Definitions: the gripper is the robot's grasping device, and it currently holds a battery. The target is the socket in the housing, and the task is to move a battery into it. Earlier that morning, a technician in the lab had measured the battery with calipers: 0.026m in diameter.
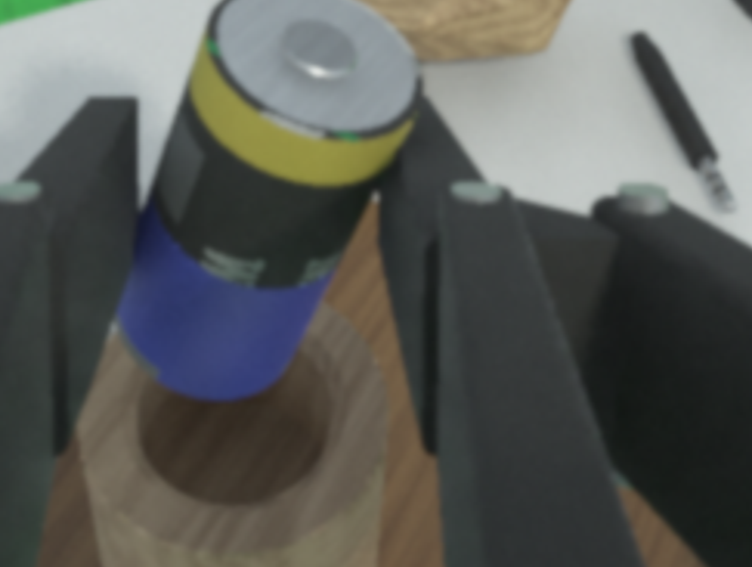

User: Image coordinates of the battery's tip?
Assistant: x=205, y=315
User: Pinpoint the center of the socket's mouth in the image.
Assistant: x=234, y=403
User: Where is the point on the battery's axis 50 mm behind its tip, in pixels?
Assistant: x=317, y=53
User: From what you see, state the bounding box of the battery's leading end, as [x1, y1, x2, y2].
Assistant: [111, 239, 295, 401]
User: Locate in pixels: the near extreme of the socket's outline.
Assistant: x=240, y=497
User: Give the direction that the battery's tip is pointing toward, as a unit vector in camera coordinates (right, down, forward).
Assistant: [-0.29, 0.75, 0.59]
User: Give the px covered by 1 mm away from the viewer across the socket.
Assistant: 6.4
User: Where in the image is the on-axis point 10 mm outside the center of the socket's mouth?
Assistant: x=232, y=361
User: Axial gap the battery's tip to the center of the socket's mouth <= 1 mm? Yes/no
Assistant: no
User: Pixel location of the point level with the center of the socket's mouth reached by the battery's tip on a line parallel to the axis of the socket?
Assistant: x=208, y=368
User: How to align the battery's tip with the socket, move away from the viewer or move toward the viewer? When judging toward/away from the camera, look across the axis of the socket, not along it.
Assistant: toward
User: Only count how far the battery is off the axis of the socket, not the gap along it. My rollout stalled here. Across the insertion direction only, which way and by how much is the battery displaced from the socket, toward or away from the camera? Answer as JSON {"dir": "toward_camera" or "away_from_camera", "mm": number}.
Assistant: {"dir": "away_from_camera", "mm": 6}
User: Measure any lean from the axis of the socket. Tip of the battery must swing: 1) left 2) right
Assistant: 2
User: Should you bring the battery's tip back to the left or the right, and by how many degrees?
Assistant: The right, 16.9°
